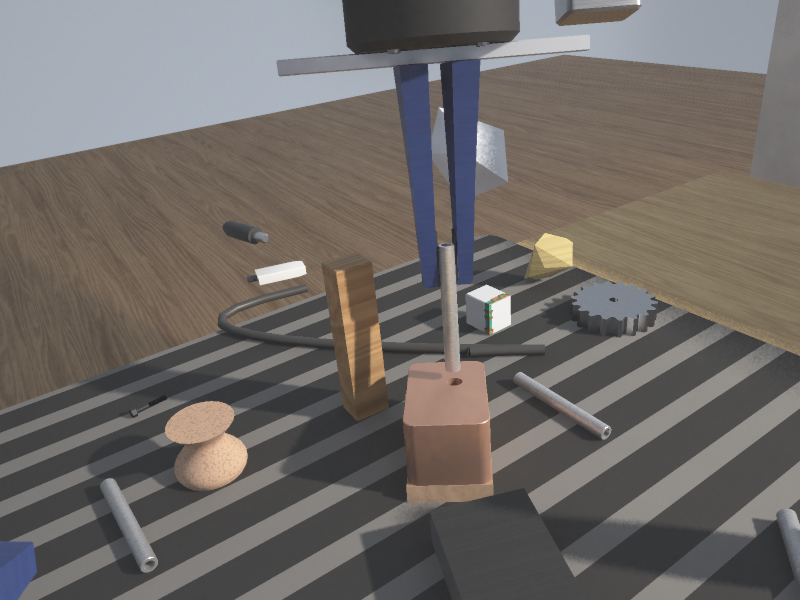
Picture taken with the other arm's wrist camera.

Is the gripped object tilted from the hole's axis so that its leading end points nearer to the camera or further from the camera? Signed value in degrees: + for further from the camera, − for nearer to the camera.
0
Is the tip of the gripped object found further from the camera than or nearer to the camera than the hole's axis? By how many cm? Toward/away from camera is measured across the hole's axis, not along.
Further, 0.4 cm
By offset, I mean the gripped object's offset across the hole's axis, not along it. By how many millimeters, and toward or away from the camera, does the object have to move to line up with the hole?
4 mm toward the camera.
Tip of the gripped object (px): [452, 368]
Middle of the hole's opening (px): [454, 381]
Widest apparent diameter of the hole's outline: 16 px
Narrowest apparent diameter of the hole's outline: 8 px
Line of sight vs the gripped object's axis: 63°
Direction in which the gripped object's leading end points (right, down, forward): [0.08, 0.93, 0.36]
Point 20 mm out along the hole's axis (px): [452, 342]
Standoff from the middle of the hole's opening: 0.5 cm
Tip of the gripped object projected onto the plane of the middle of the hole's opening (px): [453, 378]
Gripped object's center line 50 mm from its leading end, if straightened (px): [447, 268]
